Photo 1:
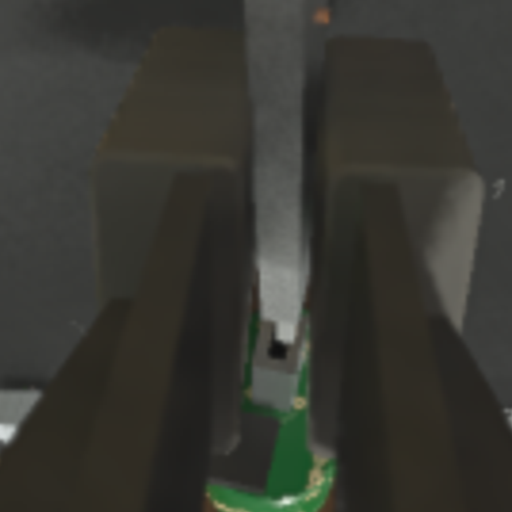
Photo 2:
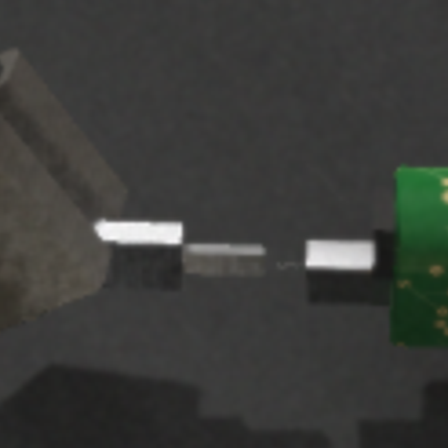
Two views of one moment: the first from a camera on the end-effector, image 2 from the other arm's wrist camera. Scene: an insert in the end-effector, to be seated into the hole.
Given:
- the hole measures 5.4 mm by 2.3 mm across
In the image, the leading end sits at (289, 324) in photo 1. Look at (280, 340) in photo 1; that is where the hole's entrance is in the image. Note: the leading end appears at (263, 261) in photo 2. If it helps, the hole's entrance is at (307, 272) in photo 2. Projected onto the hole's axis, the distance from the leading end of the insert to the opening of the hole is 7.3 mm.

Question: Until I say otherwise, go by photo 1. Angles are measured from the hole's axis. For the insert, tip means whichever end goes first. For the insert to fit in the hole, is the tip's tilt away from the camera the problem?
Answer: Yes

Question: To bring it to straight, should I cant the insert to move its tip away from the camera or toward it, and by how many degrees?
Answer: Tip toward the camera, 2°

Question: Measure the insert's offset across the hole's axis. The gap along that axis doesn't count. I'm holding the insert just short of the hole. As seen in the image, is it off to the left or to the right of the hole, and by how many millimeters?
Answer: To the right, 1.1 mm

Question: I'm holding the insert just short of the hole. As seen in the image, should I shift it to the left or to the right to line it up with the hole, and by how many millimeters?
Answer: To the left, 1.1 mm

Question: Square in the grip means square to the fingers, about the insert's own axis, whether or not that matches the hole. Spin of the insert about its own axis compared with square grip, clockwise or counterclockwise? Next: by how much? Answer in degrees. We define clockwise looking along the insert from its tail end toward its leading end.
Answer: Clockwise, 9°

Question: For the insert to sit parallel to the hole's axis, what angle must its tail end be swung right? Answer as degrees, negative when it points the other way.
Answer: 2

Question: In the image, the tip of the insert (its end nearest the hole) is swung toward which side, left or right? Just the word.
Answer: right
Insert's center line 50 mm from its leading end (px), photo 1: (289, 77)
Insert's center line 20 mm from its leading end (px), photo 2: (139, 256)
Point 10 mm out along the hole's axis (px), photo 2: (247, 270)
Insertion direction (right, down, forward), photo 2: [1.00, 0.02, 0.08]
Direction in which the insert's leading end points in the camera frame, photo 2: [0.99, 0.02, 0.12]
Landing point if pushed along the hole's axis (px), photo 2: (308, 262)
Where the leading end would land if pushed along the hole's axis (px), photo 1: (287, 348)
